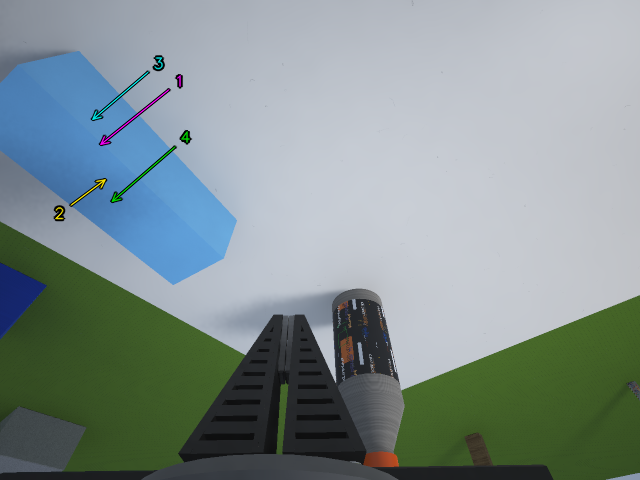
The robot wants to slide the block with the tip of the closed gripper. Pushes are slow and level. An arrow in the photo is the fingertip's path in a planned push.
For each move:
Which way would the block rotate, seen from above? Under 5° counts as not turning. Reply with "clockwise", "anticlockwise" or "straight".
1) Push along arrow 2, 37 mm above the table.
clockwise
